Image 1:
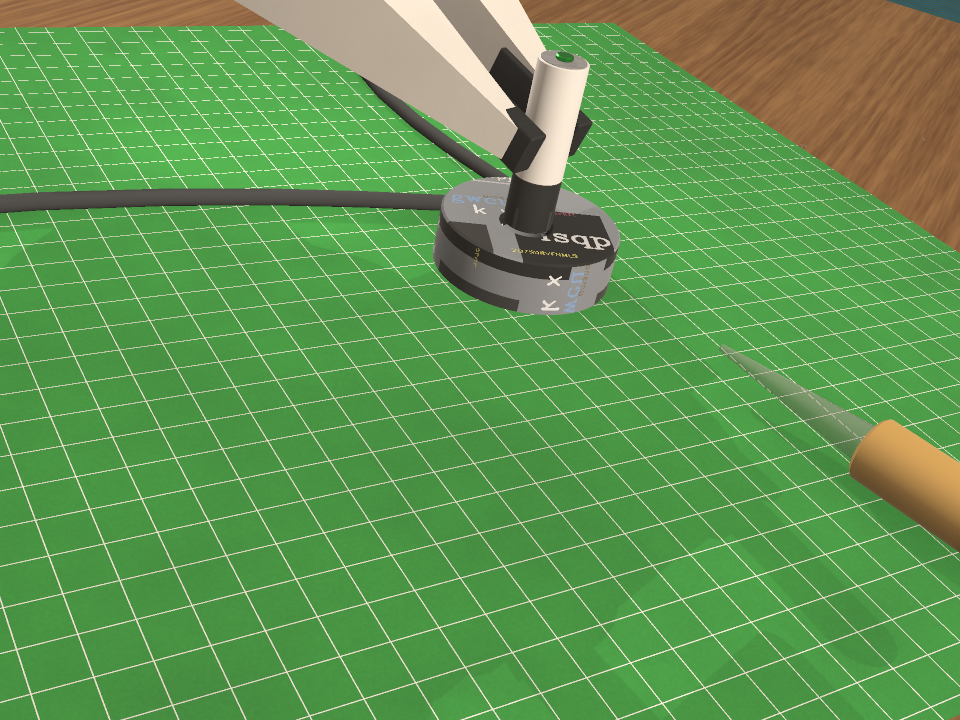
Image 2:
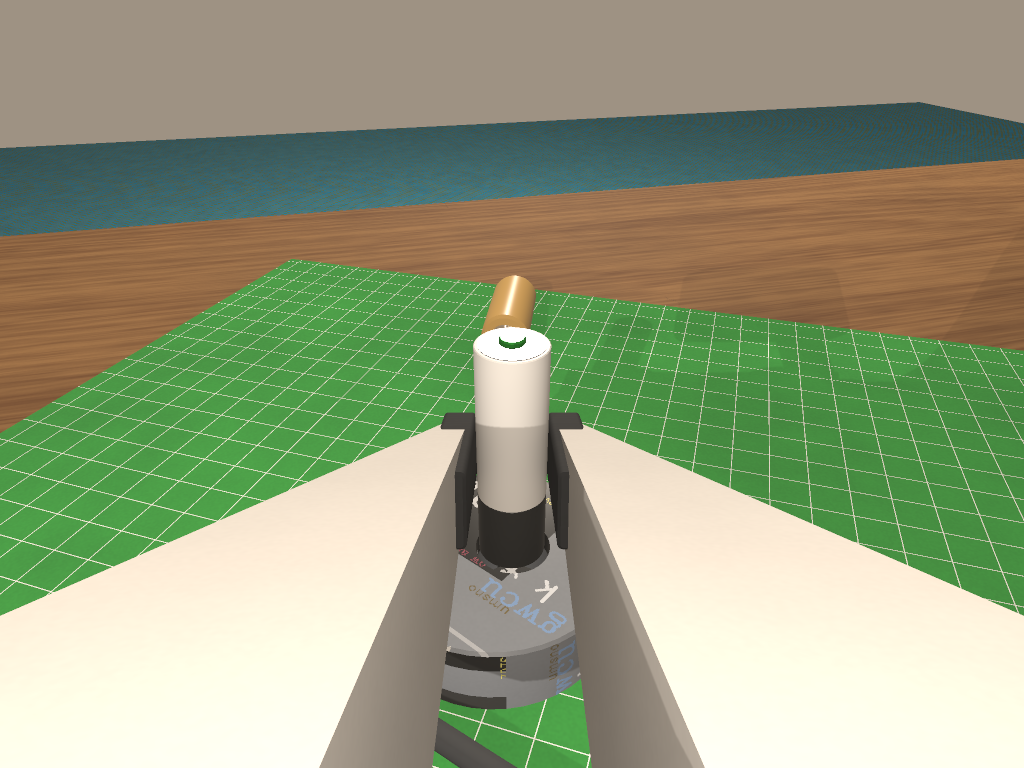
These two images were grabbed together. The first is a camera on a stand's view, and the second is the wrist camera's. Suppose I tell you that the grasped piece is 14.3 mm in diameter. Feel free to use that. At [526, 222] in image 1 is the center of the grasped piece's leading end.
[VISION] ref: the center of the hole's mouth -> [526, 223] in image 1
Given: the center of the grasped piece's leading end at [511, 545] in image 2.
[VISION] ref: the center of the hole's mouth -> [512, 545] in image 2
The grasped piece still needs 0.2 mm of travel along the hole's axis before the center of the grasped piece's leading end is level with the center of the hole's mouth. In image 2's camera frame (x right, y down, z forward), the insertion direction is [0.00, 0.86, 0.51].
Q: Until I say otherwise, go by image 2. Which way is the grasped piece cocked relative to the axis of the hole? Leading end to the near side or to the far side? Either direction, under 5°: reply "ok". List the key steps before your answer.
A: If it were straight, the grasped piece would be seen about 46° from end-on
It's seen about 46° from end-on
Its top leans 46 - 46 = 0°
Answer: ok
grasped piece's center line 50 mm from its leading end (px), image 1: [564, 59]
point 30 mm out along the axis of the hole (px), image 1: [548, 128]
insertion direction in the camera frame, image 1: [-0.18, 0.82, 0.55]
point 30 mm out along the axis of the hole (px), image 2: [513, 433]
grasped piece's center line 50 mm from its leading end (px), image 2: [512, 343]
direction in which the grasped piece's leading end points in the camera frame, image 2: [0.00, 0.86, 0.51]
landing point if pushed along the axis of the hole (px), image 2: [511, 545]
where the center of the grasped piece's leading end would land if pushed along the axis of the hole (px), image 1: [526, 223]
